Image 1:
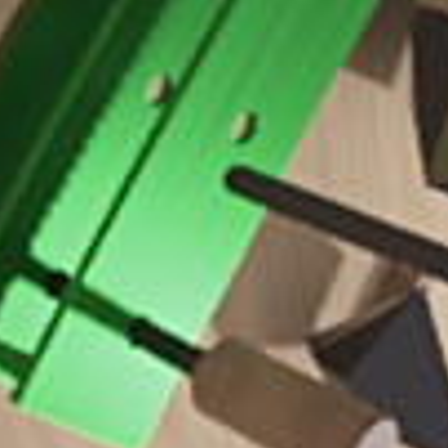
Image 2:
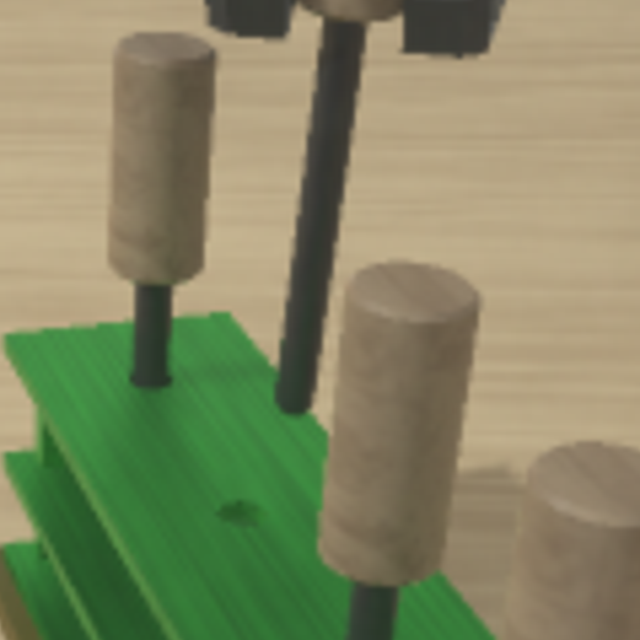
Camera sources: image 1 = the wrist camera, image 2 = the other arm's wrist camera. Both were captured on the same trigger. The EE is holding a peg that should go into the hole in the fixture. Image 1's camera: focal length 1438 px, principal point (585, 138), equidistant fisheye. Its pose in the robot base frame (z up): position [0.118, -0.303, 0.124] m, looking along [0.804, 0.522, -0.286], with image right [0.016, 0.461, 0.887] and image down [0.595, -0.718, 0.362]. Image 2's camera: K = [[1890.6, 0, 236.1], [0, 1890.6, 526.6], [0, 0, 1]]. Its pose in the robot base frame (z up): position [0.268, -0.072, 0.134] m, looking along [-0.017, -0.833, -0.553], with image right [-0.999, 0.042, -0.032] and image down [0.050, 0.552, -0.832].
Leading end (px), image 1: (226, 174)
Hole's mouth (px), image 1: (245, 128)
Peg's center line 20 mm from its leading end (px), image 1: (355, 227)
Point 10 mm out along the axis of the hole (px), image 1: (305, 154)
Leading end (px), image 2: (292, 414)
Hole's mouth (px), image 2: (243, 514)
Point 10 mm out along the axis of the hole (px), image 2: (250, 424)
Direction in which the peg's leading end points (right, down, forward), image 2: [-0.10, 0.84, 0.53]
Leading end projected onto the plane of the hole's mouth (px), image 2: (287, 467)
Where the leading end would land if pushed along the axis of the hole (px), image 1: (189, 157)

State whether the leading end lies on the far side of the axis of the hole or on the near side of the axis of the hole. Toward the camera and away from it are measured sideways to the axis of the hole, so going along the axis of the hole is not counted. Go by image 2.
Far side

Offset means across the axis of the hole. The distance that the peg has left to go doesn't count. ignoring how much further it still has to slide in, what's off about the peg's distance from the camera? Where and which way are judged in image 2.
it's too far

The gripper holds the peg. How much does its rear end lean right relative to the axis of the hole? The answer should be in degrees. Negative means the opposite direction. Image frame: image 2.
2

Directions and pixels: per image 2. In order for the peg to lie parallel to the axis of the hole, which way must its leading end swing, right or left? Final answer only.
Right

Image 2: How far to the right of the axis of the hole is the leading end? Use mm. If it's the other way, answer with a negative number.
4.0

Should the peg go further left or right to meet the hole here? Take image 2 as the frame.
left

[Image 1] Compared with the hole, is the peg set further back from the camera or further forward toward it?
Further forward
